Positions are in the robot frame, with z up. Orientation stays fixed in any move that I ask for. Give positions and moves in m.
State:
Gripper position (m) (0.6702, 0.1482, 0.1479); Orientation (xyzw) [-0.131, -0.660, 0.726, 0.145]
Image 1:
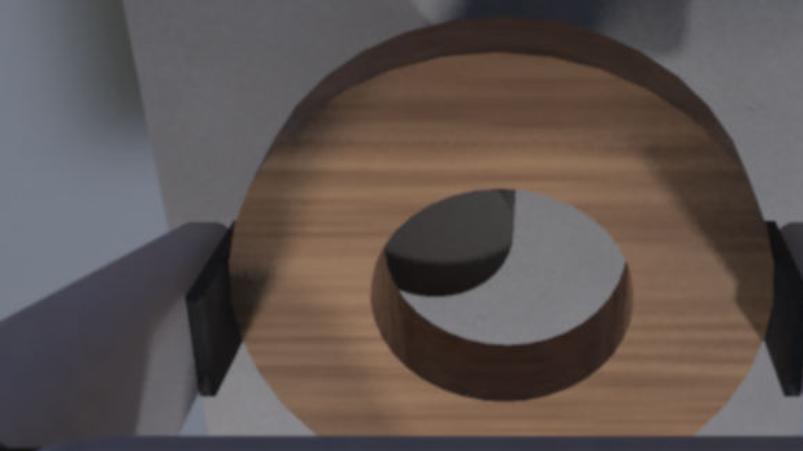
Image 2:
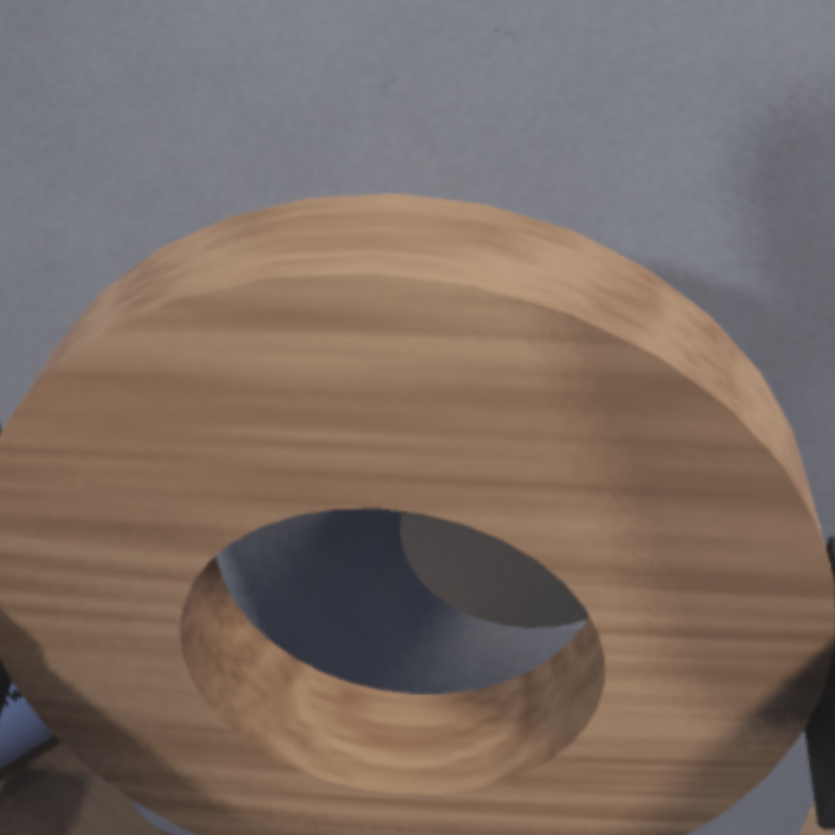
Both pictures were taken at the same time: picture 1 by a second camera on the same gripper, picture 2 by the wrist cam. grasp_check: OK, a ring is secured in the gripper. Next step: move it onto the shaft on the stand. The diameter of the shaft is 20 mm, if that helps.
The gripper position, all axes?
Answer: (0.6702, 0.1482, 0.1479)
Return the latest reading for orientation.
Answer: [-0.131, -0.660, 0.726, 0.145]
